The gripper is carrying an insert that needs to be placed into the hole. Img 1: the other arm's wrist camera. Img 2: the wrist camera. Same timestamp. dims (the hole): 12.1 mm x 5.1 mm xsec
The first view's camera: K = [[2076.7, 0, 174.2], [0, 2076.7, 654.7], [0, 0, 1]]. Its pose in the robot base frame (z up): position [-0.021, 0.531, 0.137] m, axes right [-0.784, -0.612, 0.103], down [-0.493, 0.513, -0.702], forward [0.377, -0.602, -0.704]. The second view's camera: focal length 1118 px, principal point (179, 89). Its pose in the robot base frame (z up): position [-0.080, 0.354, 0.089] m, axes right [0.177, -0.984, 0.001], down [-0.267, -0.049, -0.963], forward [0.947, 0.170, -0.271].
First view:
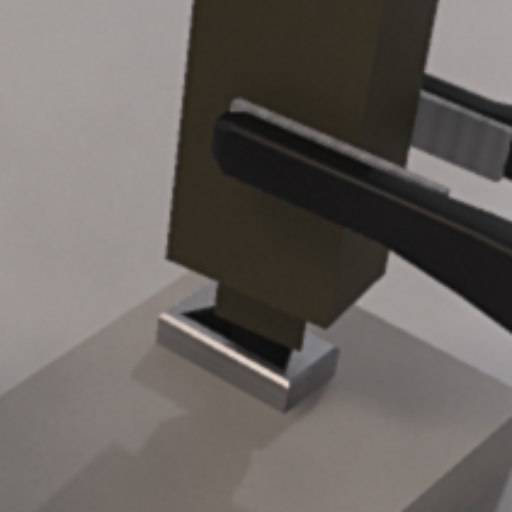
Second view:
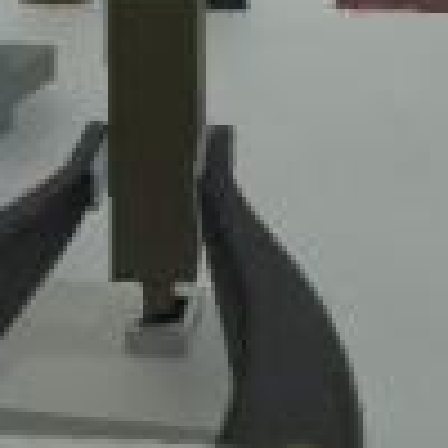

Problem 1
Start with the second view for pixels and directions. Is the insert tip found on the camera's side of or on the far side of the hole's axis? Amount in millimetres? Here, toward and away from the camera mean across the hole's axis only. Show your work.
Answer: The second view: tip at (159, 301), hole at (166, 307)
The first view: tip at (267, 324), hole at (249, 329)
Let g be the gap along the axis, d the offset away from the second view's camera, and s the offset to the right in the second view
s ≈ -1.0 mm
In the second view it looks 0.9 mm out along the axis: 0.89 g + 0.45 d = 0.9
In the first view it looks 1.6 mm across the axis (right is positive): -0.94 d + 0.34 s = 1.6
Solving: g = 2.1 mm, d = -2.1 mm
Answer: camera's side, 2.1 mm
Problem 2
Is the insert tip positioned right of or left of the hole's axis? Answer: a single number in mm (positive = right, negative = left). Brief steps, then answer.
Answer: Tip at (159, 301), hole at (166, 307)
Gap along the axis ≈ 2.1 mm
Pushed straight in, it lands at (159, 314)
Its miss has a component of 6.5 px left
Scale that way ≈ 6.75 px/mm
Offset = 6.5 / 6.75 = 1.0 mm
Answer: -1.0
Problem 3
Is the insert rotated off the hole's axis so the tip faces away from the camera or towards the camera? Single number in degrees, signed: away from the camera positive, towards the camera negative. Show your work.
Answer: If it were straight, the insert would be seen about 64° from end-on
It's seen about 64° from end-on
Its top leans 64 - 64 = 0°
Answer: 0
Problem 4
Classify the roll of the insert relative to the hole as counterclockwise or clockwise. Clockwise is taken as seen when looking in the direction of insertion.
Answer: counterclockwise
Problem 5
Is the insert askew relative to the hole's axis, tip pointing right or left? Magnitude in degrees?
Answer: 0°
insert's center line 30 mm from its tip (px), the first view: (308, 52)
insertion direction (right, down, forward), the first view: [-0.10, 0.70, 0.70]
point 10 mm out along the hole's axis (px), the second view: (166, 245)
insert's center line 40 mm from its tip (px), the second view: (158, 34)
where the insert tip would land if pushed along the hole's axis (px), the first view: (264, 341)
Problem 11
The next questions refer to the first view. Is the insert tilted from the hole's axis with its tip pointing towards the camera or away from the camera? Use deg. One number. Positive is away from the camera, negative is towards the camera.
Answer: 0
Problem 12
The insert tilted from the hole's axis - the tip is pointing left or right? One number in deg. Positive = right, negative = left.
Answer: 1
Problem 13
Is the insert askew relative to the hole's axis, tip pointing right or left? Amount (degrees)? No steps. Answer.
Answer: right, 1°
